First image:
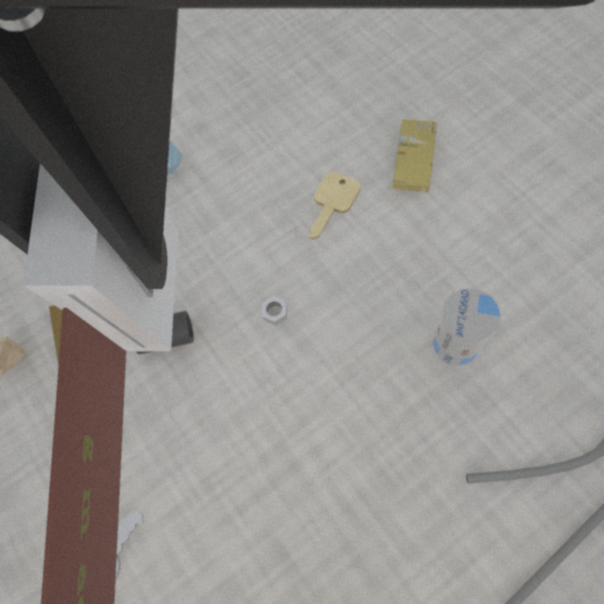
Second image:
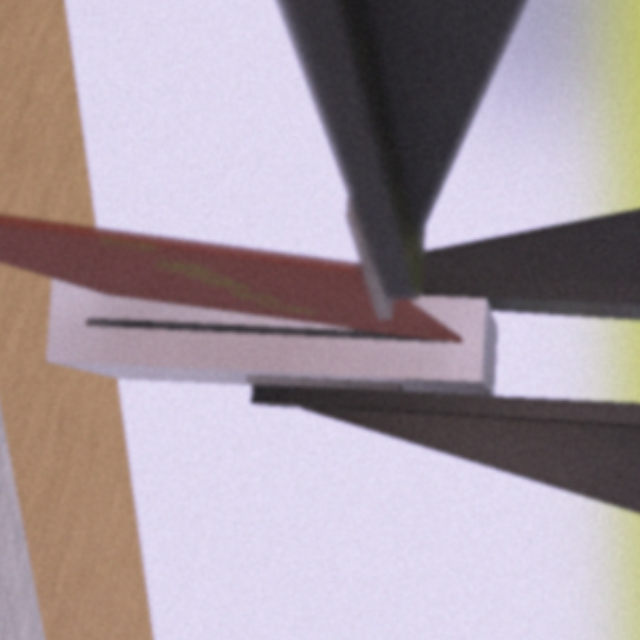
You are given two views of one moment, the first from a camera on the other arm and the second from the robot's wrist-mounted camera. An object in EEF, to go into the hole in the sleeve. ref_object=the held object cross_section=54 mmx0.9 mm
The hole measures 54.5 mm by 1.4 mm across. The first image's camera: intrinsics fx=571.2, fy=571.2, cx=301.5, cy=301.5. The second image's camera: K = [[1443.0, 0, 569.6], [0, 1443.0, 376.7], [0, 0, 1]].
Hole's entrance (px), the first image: (114, 326)
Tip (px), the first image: (100, 333)
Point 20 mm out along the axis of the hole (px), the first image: (106, 410)
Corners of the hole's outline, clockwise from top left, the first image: (68, 295), (75, 295), (145, 347), (141, 347)
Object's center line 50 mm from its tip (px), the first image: (87, 564)
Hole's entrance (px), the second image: (266, 330)
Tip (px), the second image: (284, 316)
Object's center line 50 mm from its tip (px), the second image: (182, 275)
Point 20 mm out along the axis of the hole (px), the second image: (235, 314)
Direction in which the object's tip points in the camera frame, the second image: [0.04, 0.05, 1.00]
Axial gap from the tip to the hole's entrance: 2 mm
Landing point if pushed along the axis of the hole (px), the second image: (287, 318)
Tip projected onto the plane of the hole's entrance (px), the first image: (101, 323)
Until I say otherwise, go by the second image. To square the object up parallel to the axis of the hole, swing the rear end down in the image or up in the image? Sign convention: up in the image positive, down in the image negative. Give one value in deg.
1
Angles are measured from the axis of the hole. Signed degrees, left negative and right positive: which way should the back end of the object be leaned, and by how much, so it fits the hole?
+2°
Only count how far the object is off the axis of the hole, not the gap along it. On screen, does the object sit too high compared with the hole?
Yes
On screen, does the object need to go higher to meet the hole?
No
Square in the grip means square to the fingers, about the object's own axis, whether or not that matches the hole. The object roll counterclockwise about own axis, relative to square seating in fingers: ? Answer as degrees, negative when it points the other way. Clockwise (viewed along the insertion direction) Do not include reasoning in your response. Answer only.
-7
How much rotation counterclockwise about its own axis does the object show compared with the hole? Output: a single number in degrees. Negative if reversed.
-5
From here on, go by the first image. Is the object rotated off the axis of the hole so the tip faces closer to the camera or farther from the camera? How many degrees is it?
Closer, 1 degree
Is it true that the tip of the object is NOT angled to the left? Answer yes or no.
no
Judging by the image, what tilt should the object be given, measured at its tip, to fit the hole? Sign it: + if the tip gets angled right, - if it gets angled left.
2°
